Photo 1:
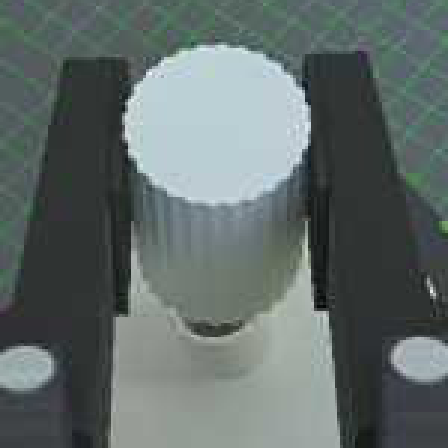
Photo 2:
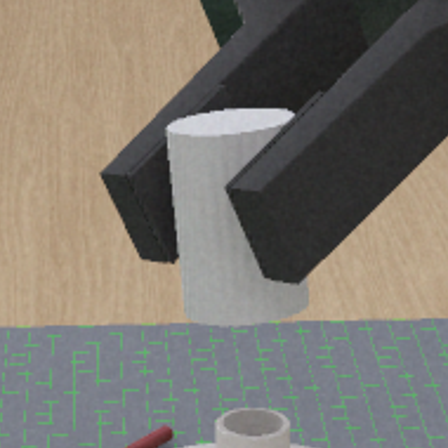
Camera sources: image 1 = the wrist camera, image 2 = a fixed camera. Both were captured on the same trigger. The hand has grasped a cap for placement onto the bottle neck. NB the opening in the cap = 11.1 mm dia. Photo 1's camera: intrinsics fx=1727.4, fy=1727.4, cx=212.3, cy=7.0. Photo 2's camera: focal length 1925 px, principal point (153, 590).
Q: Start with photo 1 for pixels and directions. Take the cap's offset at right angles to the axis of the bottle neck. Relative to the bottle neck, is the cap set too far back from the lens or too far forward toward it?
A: Too far forward toward the lens, 2 mm.
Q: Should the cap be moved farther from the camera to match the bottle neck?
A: Yes
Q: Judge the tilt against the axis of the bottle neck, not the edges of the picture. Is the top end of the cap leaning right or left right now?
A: Right
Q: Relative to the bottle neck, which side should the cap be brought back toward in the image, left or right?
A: Left
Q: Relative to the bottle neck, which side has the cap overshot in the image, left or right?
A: Right
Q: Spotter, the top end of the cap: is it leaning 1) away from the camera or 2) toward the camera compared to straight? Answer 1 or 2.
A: 2
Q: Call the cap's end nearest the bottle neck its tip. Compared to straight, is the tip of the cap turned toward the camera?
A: No
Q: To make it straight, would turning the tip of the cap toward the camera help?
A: Yes
